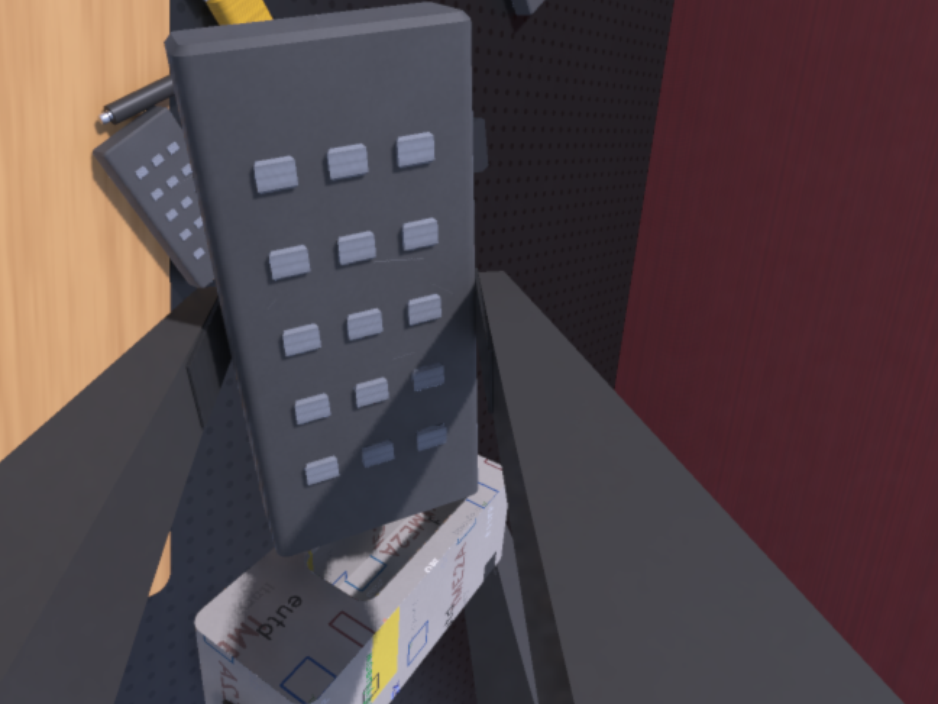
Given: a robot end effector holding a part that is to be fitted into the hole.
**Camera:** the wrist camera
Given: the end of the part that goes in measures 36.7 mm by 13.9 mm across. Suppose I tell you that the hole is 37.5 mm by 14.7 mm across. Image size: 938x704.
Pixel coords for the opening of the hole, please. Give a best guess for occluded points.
(396, 519)

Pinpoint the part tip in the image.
(372, 501)

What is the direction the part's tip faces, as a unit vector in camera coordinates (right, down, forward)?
[0.06, 0.87, 0.48]

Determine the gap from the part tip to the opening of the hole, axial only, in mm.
10

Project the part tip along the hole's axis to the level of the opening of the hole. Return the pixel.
(371, 543)

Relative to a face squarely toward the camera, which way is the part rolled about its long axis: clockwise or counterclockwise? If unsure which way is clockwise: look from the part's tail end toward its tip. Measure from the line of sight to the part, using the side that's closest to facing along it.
Counterclockwise

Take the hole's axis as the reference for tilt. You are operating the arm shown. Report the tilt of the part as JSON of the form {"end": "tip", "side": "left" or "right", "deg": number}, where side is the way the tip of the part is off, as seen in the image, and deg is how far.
{"end": "tip", "side": "right", "deg": 5}

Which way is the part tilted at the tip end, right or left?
Right

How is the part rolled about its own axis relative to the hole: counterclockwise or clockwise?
Clockwise

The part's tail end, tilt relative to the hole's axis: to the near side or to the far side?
Near side

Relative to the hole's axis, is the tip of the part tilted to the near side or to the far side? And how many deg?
3° to the far side

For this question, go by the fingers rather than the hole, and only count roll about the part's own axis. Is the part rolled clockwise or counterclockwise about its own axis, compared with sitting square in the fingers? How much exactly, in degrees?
21° counterclockwise

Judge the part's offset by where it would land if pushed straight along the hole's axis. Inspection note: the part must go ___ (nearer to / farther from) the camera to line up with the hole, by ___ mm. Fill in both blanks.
Farther from, 6 mm

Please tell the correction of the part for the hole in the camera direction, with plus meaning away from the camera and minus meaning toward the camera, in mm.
+6 mm
